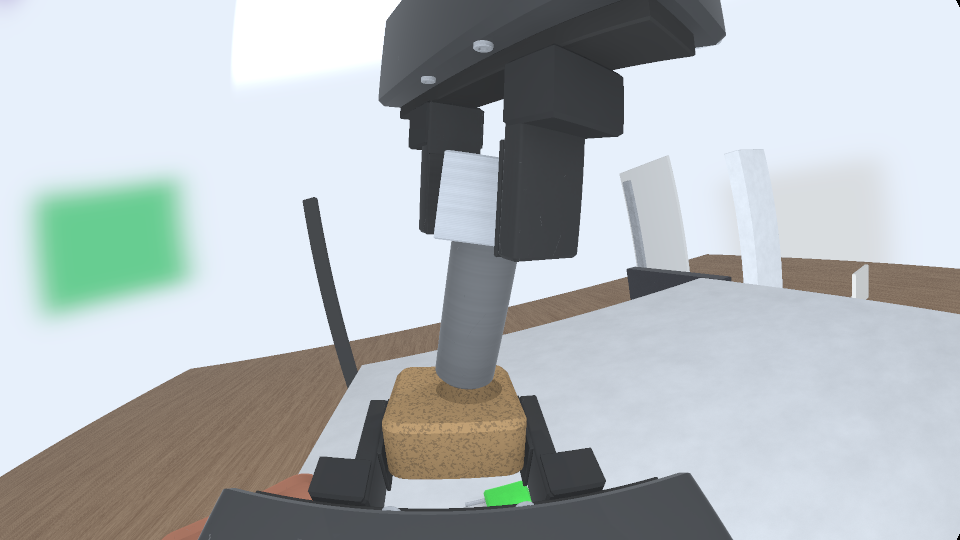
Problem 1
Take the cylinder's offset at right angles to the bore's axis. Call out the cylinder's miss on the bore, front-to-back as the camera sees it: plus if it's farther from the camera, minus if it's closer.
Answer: +2 mm
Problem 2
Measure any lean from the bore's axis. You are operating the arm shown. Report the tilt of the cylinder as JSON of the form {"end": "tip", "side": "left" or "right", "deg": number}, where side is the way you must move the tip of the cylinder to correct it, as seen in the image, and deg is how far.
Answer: {"end": "tip", "side": "right", "deg": 9}
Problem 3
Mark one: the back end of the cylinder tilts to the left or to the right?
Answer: right
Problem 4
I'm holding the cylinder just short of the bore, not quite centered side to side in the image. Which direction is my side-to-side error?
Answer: Leftward.
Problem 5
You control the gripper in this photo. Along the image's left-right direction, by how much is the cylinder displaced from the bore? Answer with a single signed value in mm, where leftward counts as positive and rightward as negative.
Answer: +2 mm
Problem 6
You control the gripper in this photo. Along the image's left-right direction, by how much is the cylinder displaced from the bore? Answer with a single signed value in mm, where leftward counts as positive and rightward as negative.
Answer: +2 mm
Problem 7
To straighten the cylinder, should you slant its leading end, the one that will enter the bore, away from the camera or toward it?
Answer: toward
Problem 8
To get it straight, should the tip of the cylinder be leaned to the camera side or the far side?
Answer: Lean it 11° to the camera side.
